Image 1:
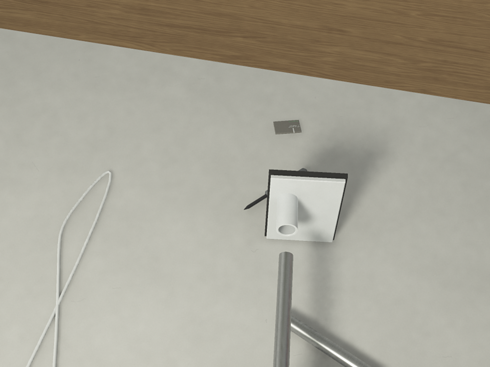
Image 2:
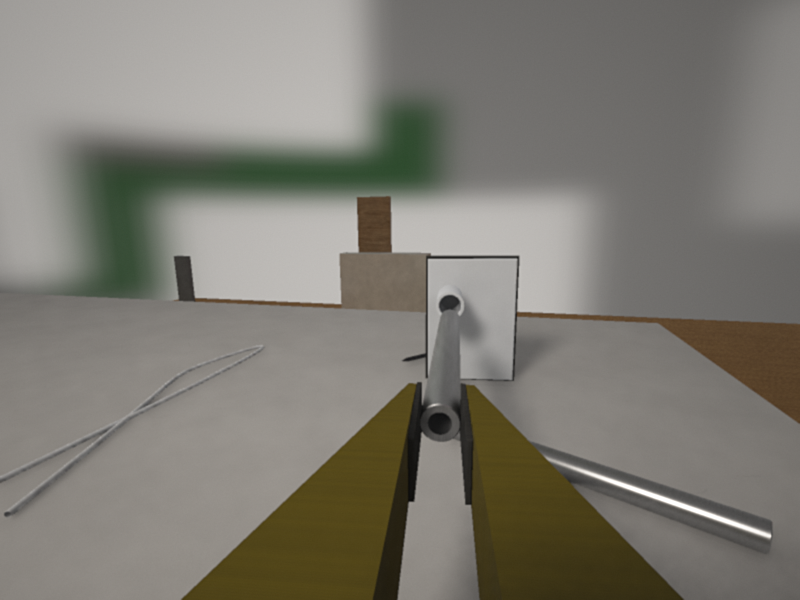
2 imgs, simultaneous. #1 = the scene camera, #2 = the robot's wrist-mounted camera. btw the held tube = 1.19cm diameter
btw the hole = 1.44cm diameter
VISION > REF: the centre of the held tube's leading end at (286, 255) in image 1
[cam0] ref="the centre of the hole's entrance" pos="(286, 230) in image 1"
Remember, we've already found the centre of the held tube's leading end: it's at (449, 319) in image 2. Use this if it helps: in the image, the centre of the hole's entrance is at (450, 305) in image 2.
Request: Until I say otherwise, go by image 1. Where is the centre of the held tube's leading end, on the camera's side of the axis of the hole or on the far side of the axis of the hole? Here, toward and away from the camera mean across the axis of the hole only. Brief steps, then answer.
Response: Tip at (286, 255), hole at (286, 230)
Gap along the axis ≈ 23.1 mm
Pushed straight in, it lands at (286, 232)
Its miss has a component of 2.6 px away from the camera
Scale that way ≈ 0.68 px/mm
Offset = 2.6 / 0.68 = 3.8 mm
=> far side
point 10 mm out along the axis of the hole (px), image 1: (286, 240)
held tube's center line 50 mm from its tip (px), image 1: (283, 309)
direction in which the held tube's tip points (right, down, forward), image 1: [0.08, -0.77, 0.63]
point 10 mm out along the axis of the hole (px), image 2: (450, 308)
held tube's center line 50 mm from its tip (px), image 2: (447, 342)
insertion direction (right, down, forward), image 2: [0.11, -0.20, 0.97]
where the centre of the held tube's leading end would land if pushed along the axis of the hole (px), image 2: (449, 311)
